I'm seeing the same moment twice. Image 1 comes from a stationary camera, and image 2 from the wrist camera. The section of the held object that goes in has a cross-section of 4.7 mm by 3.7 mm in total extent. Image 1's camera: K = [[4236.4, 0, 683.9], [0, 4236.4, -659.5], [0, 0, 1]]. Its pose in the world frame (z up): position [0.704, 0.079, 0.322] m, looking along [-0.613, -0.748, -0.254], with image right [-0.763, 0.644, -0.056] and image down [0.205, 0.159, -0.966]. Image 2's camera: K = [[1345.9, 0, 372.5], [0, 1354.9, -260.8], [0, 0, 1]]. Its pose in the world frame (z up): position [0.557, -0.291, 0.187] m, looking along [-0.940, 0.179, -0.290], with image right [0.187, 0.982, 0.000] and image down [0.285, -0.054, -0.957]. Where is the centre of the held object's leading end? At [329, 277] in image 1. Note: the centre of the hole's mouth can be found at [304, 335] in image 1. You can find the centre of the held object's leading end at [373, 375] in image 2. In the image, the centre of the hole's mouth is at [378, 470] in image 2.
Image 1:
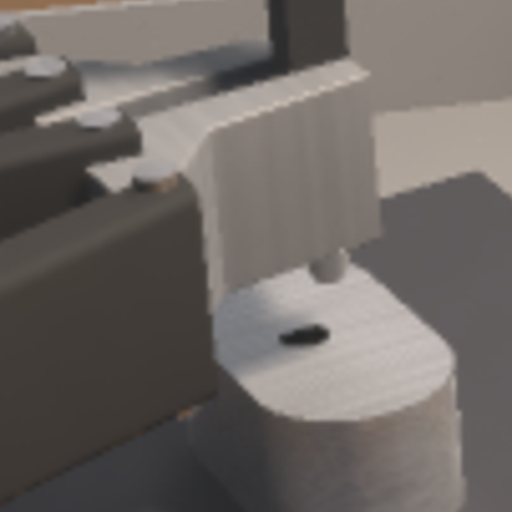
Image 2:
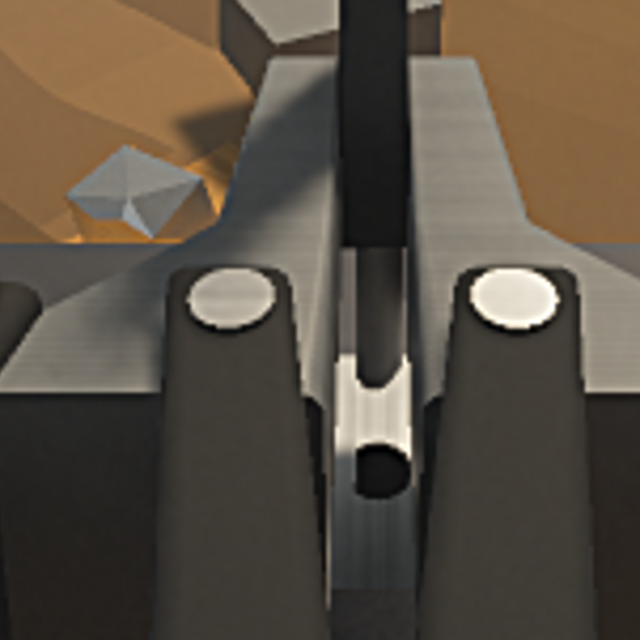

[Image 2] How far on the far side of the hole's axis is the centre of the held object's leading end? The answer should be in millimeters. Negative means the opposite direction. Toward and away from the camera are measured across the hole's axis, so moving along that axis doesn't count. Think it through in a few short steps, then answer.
Image 2: lower end at [373, 375], hole at [378, 470]
Image 1: lower end at [329, 277], hole at [304, 335]
Let g be the gap along the axis, d the offset away from image 2's camera, and s the offset to the right in image 2
s ≈ -0.4 mm
In image 2 it looks 6.6 mm out along the axis: 0.7 g + 0.71 d = 6.6
In image 1 it looks 3.2 mm across the axis (right is positive): 0.93 d + 0.37 s = 3.2
Solving: g = 5.8 mm, d = 3.6 mm
=> 3.6
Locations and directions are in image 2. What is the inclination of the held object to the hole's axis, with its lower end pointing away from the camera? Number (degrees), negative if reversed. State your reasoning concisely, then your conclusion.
If it were straight, the held object would be seen about 48° from end-on
It's seen about 48° from end-on
Its rear end leans 48 - 48 = 0°
=> 0
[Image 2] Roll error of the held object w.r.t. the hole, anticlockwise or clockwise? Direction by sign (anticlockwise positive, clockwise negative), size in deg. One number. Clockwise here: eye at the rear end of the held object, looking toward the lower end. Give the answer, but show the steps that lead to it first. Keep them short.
Across its lower end, its midline runs from [357, 375] to [388, 374]
Matched to the hole, that would run from [357, 375] to [388, 375]
So it's rolled about 2° anticlockwise
=> 2
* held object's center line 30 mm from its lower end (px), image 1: [307, 23]
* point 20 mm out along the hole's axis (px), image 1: [290, 167]
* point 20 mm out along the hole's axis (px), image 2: [378, 250]
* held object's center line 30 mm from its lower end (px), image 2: [373, 33]
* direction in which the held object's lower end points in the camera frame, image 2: [0.00, 0.96, 0.29]
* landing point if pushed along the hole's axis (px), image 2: [373, 434]
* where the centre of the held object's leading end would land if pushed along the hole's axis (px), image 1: [333, 325]
